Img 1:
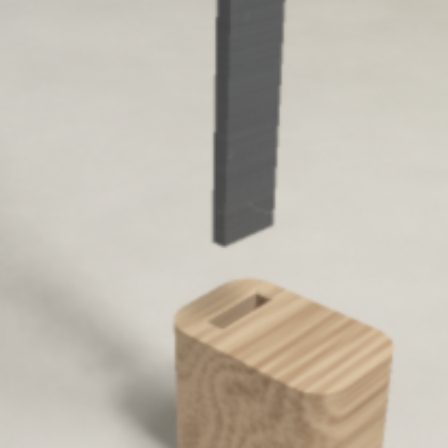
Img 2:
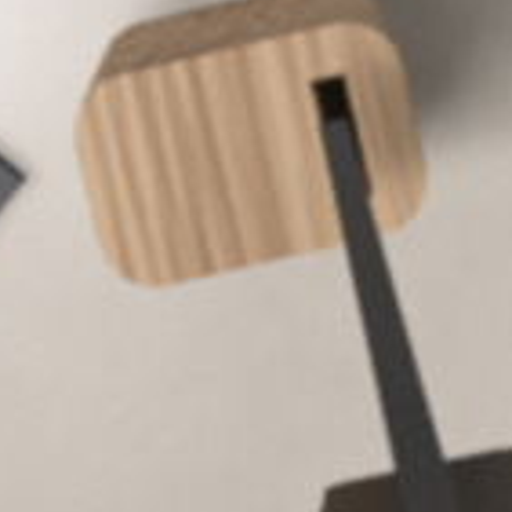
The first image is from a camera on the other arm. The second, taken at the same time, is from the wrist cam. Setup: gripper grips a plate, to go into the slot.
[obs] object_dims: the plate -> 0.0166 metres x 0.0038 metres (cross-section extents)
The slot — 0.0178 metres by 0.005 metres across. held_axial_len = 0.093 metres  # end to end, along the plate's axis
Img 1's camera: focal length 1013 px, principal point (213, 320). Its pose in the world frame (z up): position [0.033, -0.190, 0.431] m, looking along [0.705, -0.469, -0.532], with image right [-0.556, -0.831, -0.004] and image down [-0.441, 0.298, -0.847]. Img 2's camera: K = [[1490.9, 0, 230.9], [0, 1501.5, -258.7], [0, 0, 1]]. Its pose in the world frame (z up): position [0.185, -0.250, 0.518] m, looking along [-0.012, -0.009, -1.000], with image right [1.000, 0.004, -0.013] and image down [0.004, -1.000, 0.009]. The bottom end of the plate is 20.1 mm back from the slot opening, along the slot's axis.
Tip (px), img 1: (243, 234)
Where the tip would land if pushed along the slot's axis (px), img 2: (336, 140)
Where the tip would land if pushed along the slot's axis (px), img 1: (242, 310)
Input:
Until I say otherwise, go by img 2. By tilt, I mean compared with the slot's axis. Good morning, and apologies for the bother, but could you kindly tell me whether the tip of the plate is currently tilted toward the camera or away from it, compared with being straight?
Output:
Toward
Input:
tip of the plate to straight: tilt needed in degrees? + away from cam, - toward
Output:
+3°
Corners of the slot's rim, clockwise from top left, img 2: (311, 82), (345, 73), (374, 196), (340, 204)
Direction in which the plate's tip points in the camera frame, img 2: [-0.01, -0.05, 1.00]
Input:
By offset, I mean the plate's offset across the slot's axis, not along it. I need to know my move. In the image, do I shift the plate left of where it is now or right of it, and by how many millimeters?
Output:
Right of it, 1.0 mm
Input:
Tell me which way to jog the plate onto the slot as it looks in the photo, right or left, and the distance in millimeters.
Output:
Right, 1.0 millimeters
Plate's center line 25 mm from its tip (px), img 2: (364, 260)
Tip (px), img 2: (345, 183)
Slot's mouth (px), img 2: (342, 139)
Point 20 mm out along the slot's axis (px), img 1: (240, 233)
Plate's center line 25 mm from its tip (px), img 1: (247, 127)
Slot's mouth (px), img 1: (239, 309)
